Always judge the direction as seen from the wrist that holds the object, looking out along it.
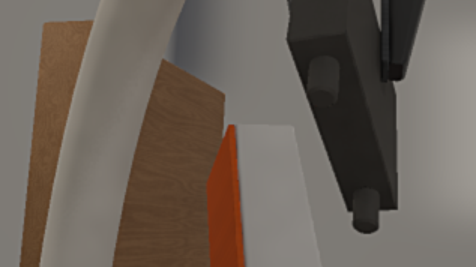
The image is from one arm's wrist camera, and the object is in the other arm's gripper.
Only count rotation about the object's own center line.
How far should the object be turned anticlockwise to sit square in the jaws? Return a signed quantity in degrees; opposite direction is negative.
13.4
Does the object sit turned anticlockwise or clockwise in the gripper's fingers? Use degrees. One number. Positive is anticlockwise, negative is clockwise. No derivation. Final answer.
-13.4
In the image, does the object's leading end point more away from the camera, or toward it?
Toward
